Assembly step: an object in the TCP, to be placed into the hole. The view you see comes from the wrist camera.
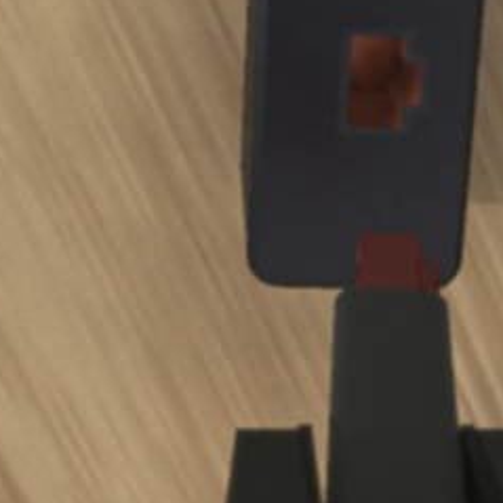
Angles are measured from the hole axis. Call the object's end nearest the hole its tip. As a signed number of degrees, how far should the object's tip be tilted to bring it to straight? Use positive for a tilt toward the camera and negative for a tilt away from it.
-5°
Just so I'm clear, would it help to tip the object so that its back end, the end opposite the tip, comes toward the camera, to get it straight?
Yes
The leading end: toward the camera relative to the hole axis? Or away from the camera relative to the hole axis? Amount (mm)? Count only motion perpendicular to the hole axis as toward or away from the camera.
14.6 mm away
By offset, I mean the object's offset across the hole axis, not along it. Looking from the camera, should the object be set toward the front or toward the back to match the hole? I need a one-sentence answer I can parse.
It should be set toward the front.
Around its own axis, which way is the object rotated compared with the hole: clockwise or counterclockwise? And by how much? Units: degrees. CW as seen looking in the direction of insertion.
2° counterclockwise
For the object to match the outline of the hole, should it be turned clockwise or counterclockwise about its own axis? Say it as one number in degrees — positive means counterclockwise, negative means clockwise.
-2
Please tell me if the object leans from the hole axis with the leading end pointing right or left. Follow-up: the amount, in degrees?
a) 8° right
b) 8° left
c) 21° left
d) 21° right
a
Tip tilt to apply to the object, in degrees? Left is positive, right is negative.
+8°
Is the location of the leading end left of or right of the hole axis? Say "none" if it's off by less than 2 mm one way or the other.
Left
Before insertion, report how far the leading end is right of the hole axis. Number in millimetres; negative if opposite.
-6.1
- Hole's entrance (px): [376, 82]
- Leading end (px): [387, 277]
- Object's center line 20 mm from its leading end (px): [389, 381]
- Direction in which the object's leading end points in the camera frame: [0.11, -0.39, 0.91]
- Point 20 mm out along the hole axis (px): [396, 133]
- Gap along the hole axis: 24.2 mm
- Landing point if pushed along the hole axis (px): [364, 198]
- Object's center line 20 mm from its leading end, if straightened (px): [411, 360]
